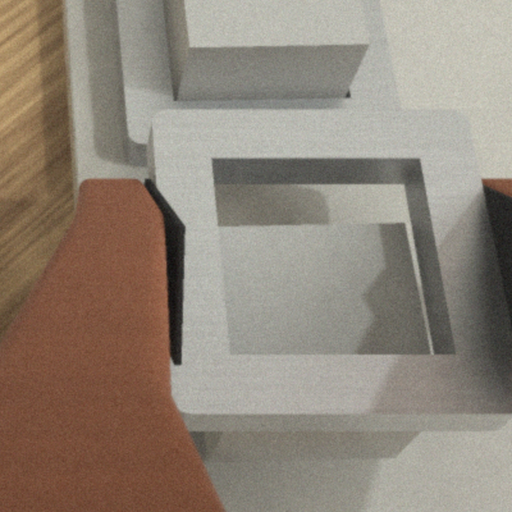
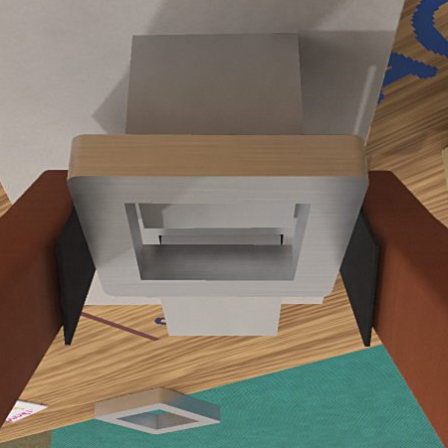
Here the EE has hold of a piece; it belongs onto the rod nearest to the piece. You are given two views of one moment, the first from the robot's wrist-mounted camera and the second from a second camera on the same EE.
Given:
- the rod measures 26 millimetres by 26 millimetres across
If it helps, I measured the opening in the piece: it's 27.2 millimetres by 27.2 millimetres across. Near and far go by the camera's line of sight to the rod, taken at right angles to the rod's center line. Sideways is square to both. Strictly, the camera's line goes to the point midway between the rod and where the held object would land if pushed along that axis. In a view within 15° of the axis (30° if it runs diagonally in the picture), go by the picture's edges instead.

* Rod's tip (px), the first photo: (322, 315)

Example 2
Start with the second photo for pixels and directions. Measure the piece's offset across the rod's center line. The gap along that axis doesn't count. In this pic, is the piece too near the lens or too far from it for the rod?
Too far

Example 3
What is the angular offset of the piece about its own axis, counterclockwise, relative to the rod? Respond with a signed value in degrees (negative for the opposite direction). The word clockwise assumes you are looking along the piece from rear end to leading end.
-1
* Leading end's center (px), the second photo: (217, 207)
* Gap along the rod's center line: 0.1 mm
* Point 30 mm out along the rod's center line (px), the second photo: (215, 370)
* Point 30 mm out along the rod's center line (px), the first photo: (386, 207)
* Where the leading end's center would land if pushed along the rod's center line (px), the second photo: (217, 206)
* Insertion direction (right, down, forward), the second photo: [0.01, -0.89, 0.46]
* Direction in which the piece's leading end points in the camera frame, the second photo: [0.01, -0.89, 0.46]
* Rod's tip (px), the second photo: (216, 189)
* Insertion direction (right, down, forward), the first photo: [0.00, 0.47, 0.88]
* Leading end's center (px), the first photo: (315, 275)

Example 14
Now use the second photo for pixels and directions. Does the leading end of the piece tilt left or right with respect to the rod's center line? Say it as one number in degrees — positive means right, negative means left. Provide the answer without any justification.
0
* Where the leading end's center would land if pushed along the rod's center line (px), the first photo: (315, 276)
